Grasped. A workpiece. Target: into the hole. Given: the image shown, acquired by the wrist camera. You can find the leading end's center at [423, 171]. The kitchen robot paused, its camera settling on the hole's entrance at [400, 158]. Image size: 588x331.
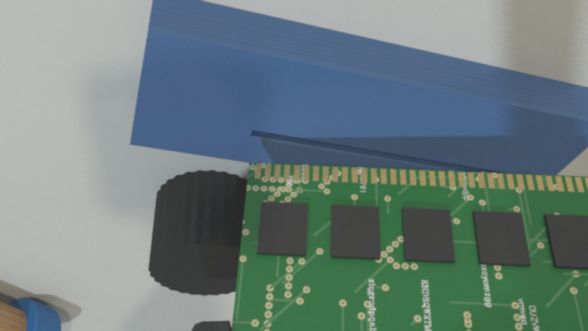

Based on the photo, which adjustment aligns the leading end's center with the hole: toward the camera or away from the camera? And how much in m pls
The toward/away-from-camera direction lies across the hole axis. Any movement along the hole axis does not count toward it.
Away, 0.012 m

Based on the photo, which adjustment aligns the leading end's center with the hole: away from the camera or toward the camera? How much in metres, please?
Away, 0.012 m

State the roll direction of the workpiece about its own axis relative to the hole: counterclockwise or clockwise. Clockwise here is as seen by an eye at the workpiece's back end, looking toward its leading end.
Counterclockwise

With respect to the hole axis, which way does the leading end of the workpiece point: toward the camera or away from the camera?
Toward
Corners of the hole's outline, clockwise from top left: [258, 132], [528, 177], [523, 181], [255, 137]
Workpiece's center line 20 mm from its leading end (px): [430, 259]
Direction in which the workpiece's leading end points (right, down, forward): [0.05, -0.84, 0.54]
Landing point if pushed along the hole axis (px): [412, 124]
